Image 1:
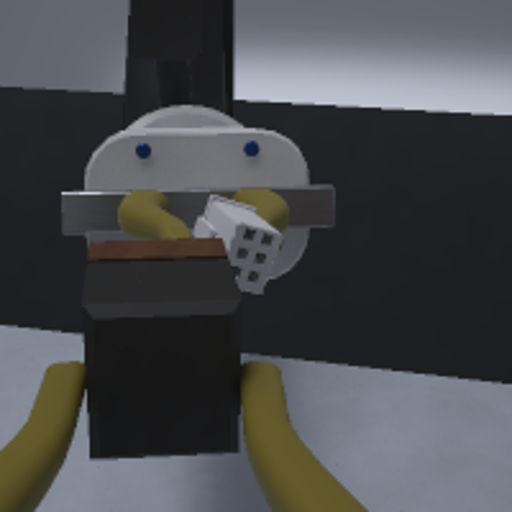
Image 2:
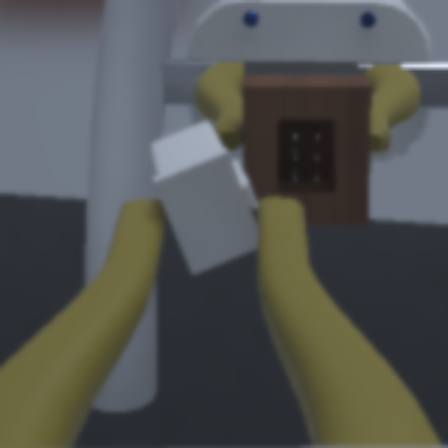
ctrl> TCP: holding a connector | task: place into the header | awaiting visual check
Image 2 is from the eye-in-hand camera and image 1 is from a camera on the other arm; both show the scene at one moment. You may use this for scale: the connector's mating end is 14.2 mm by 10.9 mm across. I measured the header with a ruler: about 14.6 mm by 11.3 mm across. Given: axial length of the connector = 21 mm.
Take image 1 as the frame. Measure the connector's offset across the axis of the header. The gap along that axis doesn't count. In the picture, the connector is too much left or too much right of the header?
Too much right

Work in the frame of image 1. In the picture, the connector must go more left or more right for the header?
More left

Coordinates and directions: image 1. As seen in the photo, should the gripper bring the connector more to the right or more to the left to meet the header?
It should bring it more to the left.

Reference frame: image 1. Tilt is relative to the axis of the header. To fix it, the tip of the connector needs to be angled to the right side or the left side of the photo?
It needs to be angled to the left side.

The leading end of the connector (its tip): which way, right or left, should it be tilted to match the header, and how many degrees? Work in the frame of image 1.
Left, 11°

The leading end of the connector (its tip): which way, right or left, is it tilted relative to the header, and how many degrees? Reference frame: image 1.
Right, 11°
